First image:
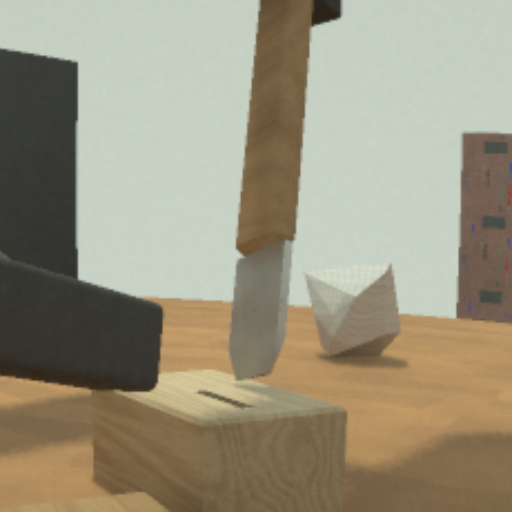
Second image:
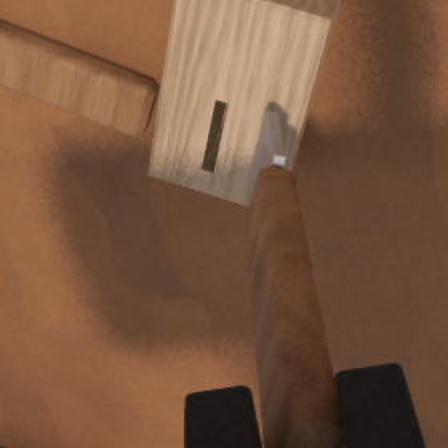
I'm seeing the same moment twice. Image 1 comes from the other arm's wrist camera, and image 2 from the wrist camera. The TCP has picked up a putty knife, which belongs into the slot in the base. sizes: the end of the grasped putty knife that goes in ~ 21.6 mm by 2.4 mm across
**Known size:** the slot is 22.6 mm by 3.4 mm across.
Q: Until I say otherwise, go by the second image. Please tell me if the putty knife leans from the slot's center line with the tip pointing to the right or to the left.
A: left

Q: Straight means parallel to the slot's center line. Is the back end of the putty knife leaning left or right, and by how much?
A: Right, 12°

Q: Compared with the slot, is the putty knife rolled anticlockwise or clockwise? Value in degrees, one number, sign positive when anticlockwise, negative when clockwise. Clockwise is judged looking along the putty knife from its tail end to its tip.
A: 0

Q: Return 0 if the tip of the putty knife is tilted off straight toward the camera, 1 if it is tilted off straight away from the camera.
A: 1

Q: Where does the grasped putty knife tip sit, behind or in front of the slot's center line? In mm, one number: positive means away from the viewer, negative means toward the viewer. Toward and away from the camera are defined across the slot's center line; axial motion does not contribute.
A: -7.7

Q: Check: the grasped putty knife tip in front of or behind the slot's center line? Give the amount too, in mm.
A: 7.7 mm in front

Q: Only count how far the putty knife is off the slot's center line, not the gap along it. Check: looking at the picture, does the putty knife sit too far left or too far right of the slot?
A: Too far right
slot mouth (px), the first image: (222, 398)
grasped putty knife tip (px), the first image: (252, 377)
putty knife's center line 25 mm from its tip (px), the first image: (261, 276)
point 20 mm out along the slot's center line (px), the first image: (223, 310)
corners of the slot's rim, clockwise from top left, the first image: (192, 391), (205, 390), (255, 406), (241, 408)
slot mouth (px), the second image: (214, 137)
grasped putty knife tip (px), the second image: (260, 139)
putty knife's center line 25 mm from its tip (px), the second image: (266, 186)
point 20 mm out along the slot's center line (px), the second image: (191, 186)
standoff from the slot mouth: 3.2 mm
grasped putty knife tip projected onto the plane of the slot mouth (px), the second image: (263, 131)
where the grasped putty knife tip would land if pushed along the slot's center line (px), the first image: (252, 390)

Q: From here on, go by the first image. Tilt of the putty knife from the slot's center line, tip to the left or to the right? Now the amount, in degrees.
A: 4° left

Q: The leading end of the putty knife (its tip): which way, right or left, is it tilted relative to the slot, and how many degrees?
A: Left, 4°

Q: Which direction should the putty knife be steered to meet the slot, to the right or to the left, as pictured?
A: It should be steered to the left.
